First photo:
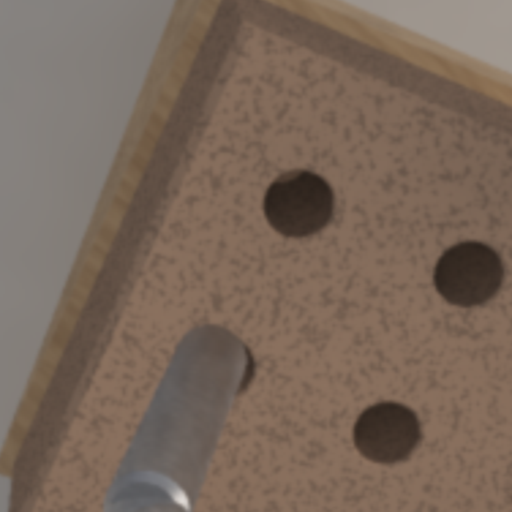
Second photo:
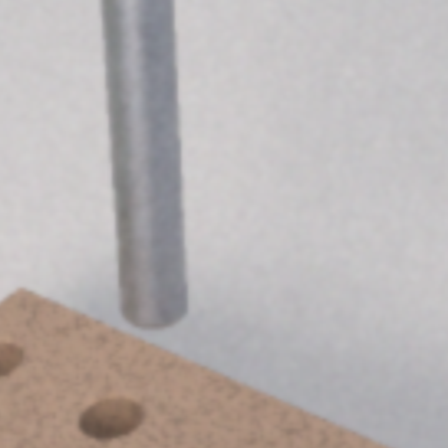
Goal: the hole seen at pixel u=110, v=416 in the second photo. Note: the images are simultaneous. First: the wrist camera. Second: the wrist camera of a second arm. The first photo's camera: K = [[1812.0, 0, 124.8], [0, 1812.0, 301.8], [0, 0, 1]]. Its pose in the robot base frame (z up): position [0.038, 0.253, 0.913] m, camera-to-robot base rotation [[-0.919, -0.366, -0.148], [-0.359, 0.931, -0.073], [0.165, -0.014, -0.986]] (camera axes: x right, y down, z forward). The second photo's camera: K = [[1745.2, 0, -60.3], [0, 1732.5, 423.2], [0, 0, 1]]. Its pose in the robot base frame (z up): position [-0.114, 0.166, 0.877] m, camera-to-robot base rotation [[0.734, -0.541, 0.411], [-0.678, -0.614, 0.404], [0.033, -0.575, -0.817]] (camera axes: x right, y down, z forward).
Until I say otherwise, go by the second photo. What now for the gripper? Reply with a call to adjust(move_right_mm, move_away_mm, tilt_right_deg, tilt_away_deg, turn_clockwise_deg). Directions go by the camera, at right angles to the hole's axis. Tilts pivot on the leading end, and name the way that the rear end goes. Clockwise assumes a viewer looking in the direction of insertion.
adjust(-7.6, 1.7, -7, -9, 0)
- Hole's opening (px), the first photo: [220, 368]
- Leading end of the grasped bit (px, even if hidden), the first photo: [212, 355]
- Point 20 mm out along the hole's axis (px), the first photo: [231, 436]
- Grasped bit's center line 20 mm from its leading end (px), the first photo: [184, 420]
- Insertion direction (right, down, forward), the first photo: [-0.02, -0.34, 0.94]
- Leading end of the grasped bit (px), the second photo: [154, 317]
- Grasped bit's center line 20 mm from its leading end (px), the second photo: [146, 159]
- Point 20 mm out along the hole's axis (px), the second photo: [82, 287]
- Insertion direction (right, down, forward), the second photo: [0.23, 0.77, 0.60]
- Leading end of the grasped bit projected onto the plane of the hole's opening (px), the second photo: [173, 412]
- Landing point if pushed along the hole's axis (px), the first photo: [204, 309]
